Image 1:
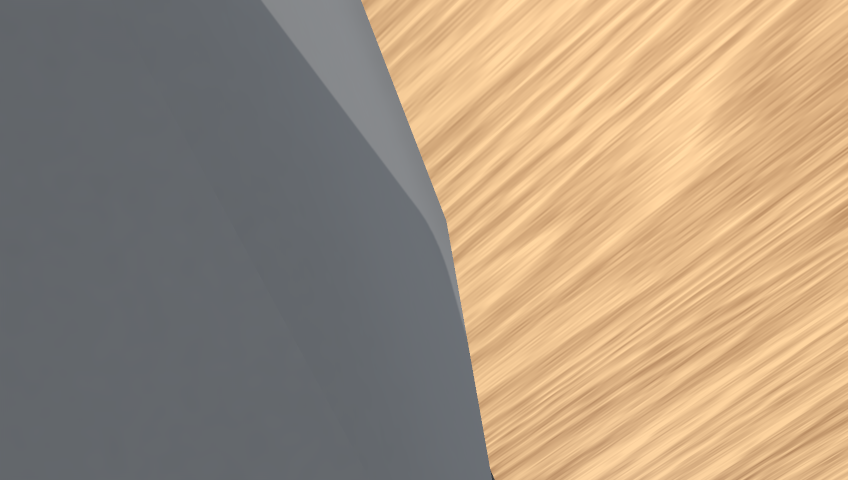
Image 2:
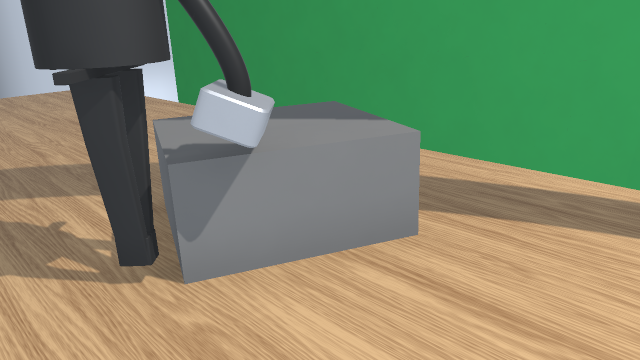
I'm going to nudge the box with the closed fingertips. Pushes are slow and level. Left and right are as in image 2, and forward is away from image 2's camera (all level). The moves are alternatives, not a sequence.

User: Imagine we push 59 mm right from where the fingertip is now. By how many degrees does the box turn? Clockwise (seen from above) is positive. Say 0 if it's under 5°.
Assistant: -18

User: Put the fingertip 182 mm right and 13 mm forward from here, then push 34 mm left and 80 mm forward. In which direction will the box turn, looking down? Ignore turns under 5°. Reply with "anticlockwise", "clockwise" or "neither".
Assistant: anticlockwise

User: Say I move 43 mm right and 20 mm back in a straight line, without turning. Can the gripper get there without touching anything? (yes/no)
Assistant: no

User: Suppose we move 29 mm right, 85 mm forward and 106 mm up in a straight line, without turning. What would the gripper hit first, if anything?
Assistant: The box

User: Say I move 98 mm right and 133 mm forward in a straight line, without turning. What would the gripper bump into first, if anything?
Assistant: The box

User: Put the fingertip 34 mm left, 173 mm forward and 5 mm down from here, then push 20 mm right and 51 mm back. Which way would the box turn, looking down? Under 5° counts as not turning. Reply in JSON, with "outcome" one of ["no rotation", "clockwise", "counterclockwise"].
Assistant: {"outcome": "counterclockwise"}
